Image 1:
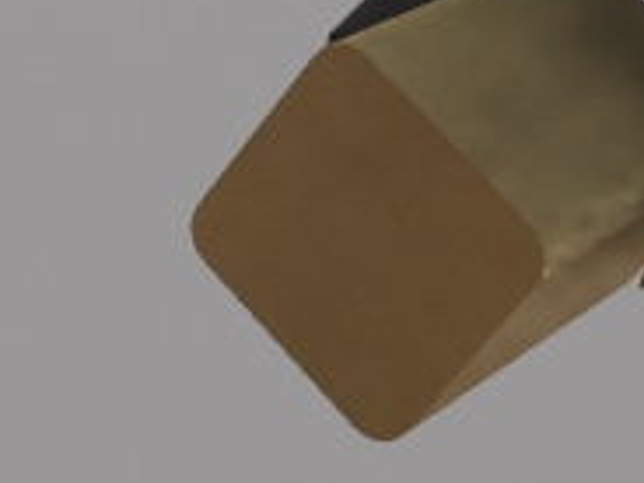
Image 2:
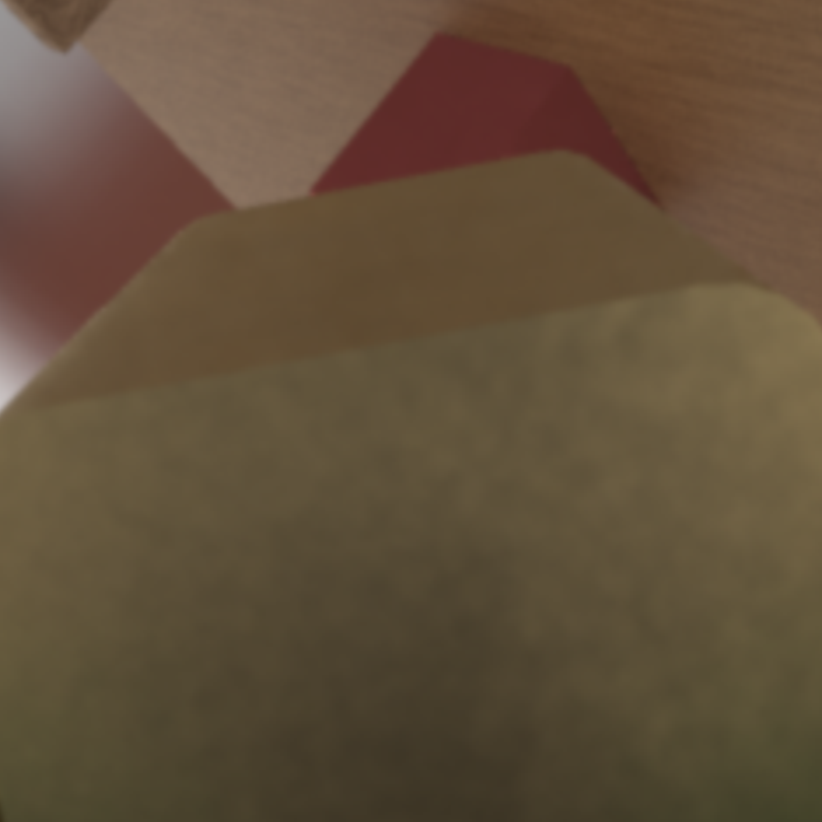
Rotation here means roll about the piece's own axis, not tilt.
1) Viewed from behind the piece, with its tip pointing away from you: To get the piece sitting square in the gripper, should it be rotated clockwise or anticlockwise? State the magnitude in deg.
10 degrees clockwise

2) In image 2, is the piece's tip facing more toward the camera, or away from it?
away

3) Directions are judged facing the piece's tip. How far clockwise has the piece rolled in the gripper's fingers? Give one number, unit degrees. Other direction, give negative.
+10

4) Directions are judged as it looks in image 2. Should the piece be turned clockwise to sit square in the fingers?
yes

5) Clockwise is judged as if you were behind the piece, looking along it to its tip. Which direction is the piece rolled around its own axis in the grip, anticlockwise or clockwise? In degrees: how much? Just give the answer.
10 degrees anticlockwise
